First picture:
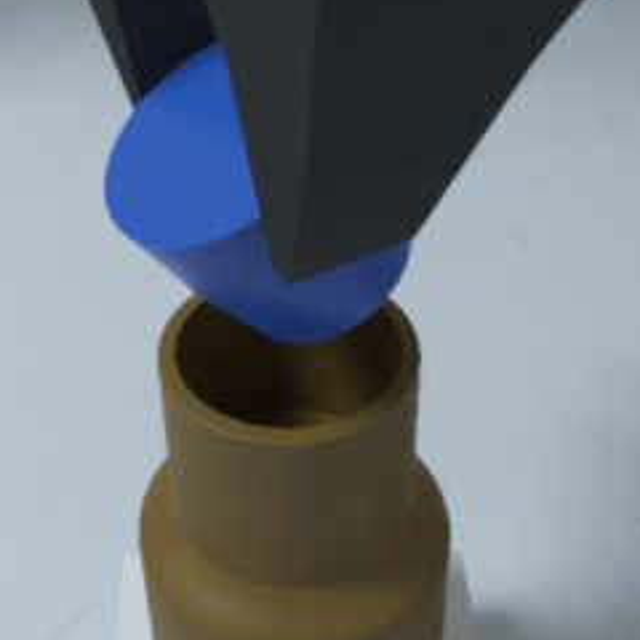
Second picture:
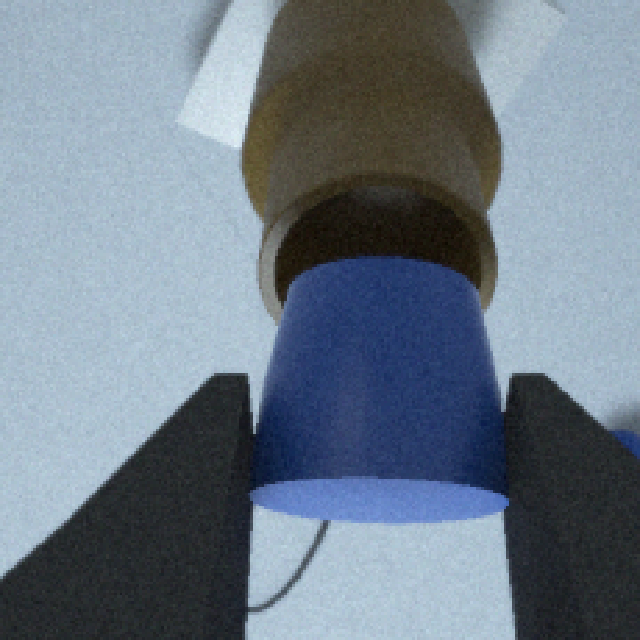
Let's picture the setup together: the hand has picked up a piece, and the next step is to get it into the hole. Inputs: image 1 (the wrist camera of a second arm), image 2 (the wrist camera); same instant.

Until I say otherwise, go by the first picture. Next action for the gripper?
Swing the piece's back end 27° to the right and 15° away from the viewer, pivoting on its leading end. Move the piece 5.5 mm to the left and 3.0 mm toward the viewer. Then guide it straight in.
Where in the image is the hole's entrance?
[287, 345]
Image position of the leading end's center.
[323, 258]
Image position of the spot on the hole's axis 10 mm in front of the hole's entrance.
[285, 294]
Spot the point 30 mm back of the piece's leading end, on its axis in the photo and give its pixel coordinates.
[216, 133]
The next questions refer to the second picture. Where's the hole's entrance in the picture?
[378, 278]
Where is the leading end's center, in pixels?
[383, 298]
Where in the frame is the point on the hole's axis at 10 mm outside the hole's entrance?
[380, 315]
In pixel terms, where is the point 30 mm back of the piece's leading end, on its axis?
[378, 503]
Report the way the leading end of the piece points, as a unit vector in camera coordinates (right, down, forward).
[0.04, -0.95, 0.30]
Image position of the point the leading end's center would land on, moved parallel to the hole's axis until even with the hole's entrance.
[380, 245]
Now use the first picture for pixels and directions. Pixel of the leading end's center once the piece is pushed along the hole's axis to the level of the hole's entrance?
[324, 332]
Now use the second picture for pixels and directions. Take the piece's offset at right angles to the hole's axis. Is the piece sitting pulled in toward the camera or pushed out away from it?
Pulled in toward the camera, 6.2 mm.
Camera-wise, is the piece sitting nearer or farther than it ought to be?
nearer
